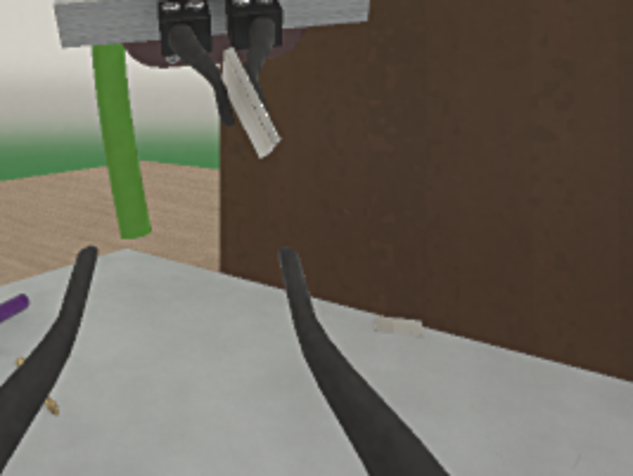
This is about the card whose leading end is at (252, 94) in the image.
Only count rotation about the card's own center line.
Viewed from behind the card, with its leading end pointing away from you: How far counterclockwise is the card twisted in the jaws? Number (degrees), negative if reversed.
-19.9
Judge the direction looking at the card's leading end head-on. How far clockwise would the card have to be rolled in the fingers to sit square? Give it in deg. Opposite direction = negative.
19.9
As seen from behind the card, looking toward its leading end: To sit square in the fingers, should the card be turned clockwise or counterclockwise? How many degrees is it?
19.9 deg counterclockwise
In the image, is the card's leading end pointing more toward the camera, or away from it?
Toward
